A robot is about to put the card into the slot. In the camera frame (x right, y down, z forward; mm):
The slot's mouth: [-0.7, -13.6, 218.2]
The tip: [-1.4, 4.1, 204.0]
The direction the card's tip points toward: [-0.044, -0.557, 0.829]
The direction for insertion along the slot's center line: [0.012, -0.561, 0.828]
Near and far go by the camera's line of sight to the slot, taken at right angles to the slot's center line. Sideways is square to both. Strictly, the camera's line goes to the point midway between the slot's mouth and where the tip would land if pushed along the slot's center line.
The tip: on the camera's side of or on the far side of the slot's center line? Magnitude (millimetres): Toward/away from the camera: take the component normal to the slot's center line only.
far side, 6.7 mm
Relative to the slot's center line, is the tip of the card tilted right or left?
left
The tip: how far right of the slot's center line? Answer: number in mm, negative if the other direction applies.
-0.2
